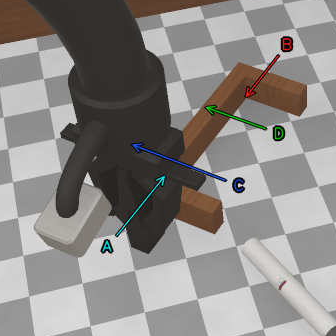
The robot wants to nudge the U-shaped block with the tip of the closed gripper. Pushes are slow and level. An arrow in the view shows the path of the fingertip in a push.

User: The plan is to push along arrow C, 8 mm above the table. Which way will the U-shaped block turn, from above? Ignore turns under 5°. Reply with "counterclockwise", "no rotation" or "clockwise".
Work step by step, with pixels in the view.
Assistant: The push goes from (225, 180) to (133, 145).
In the view, it goes mostly left.
The center of mass is at (213, 138). Projected to the push's height, it's at (214, 142).
The push's line passes below the center of mass.
Pushing left, below the center of mass, turns it clockwise.
Answer: clockwise
